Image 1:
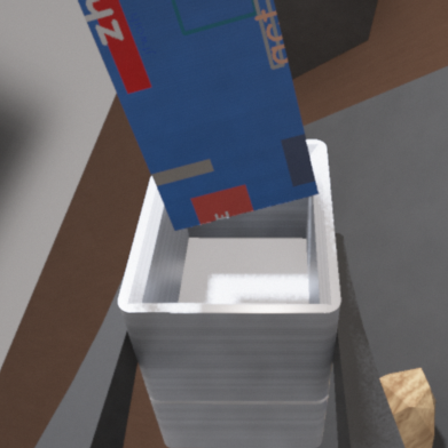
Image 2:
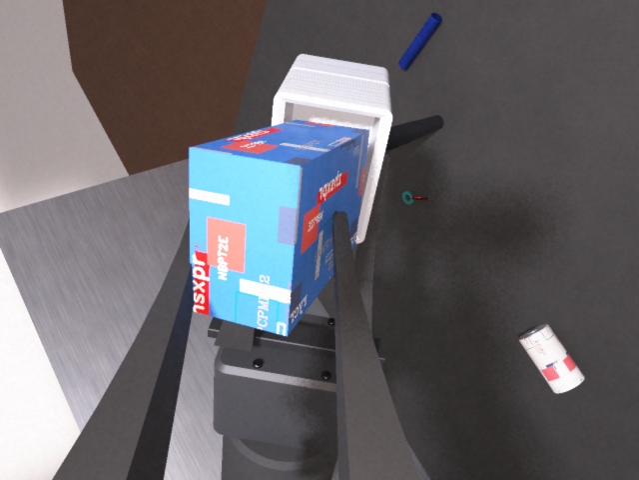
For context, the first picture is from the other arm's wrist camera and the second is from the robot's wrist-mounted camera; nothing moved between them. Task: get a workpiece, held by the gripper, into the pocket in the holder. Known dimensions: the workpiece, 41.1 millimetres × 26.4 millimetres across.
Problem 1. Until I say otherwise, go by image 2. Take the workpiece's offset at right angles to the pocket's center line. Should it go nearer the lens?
No

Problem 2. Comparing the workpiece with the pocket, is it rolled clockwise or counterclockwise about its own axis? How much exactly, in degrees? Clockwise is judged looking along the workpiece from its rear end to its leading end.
counterclockwise, 5 degrees

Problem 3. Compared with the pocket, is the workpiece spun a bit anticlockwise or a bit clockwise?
anticlockwise

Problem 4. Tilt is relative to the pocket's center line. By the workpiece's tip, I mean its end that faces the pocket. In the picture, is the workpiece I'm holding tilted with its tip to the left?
No

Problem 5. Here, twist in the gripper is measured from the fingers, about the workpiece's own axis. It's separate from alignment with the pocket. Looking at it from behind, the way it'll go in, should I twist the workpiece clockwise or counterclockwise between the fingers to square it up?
counterclockwise

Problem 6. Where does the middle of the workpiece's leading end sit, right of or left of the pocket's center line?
right

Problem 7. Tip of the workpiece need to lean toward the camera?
Yes
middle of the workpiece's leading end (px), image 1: (245,167)
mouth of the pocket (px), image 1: (237,212)
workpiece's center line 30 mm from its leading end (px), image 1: (197,13)
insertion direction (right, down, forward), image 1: [-0.01, 0.68, 0.73]
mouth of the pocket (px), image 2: (322,174)
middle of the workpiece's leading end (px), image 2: (326,183)
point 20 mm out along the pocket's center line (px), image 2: (317,200)
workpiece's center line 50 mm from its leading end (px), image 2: (269,224)
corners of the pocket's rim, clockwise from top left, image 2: (284,103), (380,119), (355,235), (273,221)
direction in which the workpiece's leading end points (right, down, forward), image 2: [0.31, -0.32, 0.90]
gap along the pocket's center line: 10.5 mm
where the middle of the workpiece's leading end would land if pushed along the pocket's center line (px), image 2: (329,170)
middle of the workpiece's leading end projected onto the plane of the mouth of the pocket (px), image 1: (247,206)
